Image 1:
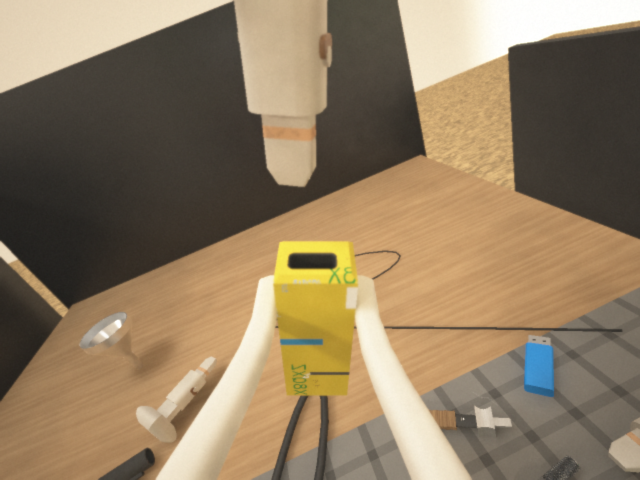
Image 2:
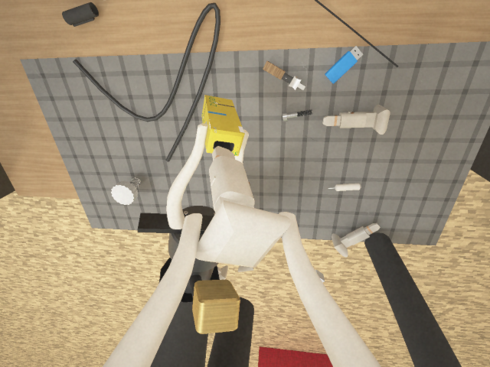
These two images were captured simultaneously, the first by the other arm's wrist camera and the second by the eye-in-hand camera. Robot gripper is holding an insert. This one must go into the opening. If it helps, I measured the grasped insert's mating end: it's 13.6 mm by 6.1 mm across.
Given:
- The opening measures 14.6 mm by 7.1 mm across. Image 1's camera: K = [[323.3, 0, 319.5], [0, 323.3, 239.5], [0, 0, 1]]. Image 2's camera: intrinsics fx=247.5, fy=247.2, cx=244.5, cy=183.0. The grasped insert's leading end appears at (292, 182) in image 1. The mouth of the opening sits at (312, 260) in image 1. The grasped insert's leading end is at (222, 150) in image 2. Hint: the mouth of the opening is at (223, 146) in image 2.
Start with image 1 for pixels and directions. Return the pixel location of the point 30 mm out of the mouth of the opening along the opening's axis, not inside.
(310, 173)
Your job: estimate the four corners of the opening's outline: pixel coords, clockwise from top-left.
(290, 253), (335, 253), (335, 268), (288, 268)
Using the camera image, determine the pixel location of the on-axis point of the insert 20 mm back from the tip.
(288, 113)
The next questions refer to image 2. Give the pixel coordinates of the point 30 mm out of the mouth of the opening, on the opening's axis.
(229, 170)
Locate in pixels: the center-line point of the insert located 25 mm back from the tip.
(227, 172)
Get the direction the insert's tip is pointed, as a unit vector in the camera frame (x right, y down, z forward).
[-0.18, -0.62, 0.76]
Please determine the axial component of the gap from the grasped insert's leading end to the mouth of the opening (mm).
22
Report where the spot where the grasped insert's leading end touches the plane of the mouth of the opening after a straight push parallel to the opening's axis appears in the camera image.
(218, 133)
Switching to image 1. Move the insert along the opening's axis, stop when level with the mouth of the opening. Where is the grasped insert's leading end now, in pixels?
(296, 241)
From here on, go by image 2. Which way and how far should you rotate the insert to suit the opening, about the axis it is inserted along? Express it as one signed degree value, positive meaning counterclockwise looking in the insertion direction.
+13°
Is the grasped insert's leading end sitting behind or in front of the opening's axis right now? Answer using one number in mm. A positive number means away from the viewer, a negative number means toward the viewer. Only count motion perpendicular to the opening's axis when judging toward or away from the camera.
-11
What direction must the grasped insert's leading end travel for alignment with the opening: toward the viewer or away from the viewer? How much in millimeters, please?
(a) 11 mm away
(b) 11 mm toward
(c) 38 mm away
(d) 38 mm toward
a
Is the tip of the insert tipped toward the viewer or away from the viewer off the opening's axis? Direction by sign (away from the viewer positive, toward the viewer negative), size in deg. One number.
1
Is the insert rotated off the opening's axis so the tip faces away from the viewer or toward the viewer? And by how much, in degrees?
1° away
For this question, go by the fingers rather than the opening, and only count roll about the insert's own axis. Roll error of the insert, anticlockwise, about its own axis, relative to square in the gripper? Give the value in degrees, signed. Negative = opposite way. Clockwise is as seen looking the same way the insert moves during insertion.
-28
